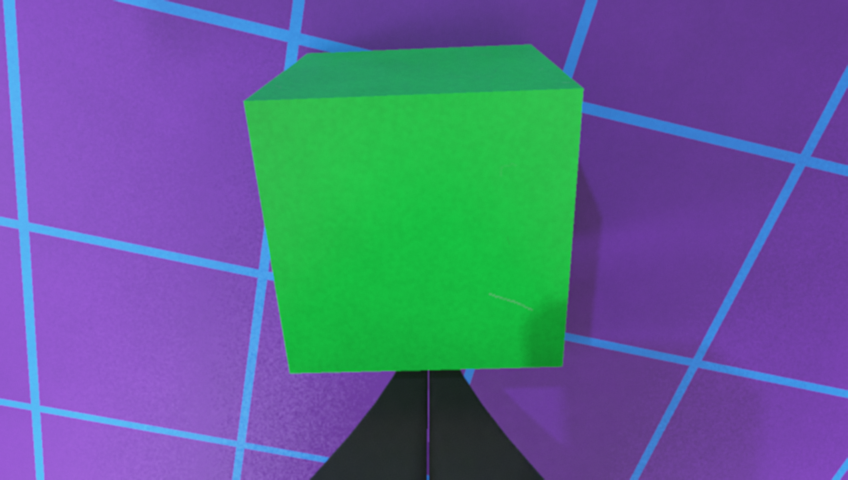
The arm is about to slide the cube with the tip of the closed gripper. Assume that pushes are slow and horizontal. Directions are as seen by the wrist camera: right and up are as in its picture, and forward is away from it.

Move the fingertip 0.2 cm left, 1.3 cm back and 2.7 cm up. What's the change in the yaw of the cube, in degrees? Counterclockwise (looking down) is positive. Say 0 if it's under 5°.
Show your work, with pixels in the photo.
The push goes from (428, 359) to (420, 220).
In the photo, it goes mostly up.
The center of mass is at (421, 193). Projected to the push's height, it's at (422, 174).
The push's line passes through the center of mass.
Pushing up, through the center of mass, slides it with almost no turn.
Answer: 0
